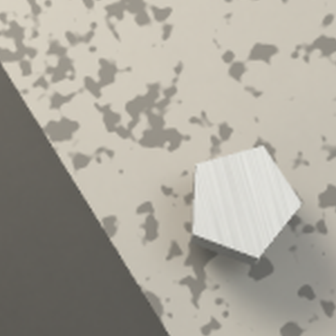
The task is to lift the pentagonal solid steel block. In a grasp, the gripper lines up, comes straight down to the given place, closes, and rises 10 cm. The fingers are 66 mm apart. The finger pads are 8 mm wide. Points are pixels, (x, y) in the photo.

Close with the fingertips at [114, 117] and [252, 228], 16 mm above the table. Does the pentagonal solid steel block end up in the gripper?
No.
